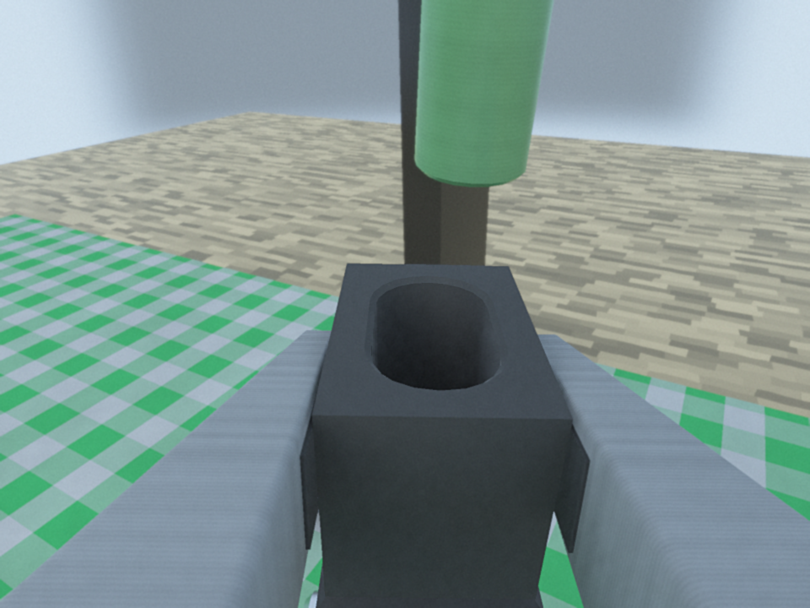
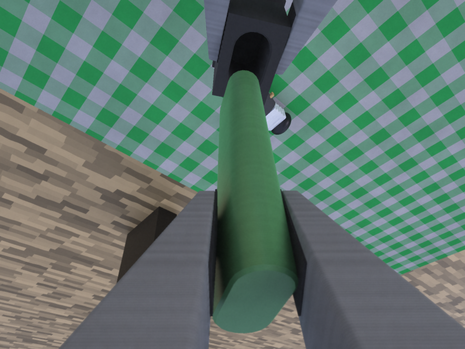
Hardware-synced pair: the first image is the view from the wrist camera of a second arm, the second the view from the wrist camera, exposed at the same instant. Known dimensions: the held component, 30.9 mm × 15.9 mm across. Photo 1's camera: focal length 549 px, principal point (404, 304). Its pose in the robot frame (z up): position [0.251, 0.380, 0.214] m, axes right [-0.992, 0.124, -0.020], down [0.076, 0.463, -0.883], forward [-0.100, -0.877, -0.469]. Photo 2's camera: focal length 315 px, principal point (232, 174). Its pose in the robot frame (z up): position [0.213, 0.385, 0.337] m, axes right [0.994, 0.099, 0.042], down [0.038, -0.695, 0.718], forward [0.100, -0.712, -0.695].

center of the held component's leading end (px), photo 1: (468, 150)
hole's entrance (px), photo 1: (433, 322)
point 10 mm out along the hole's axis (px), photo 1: (436, 268)
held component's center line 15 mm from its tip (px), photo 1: (478, 44)
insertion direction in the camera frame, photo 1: [-0.02, 0.88, 0.47]
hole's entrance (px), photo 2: (248, 64)
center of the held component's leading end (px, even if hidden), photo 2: (238, 98)
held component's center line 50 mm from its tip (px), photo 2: (242, 153)
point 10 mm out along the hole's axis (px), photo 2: (249, 72)
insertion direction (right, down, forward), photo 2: [0.00, -0.71, 0.70]
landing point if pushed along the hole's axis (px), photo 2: (238, 72)
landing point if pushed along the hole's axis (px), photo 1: (456, 305)

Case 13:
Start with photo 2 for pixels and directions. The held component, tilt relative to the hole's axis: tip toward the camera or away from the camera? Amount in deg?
away, 6.7 deg

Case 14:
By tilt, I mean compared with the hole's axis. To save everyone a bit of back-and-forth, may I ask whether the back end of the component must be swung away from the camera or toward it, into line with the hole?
Away

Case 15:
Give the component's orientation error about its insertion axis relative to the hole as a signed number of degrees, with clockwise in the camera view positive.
3.7°

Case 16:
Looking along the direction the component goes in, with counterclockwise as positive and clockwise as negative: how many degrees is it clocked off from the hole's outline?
-3.7°

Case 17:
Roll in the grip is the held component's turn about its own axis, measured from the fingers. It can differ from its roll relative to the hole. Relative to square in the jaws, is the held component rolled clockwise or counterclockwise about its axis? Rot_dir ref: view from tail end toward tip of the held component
clockwise

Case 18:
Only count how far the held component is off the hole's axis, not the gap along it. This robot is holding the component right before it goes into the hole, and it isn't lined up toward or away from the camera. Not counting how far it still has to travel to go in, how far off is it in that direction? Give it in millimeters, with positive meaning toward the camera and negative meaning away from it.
-5.0 mm

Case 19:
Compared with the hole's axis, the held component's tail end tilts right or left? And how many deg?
right, 1.3 deg

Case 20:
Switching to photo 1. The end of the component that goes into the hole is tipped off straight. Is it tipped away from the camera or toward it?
away

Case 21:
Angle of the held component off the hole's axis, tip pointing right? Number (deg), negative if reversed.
-1.4

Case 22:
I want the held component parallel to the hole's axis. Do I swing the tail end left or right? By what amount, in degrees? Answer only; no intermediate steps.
left, 1.4 deg

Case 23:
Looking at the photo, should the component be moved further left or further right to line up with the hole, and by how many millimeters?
Further left, 3.7 mm

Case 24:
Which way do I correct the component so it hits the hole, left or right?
left
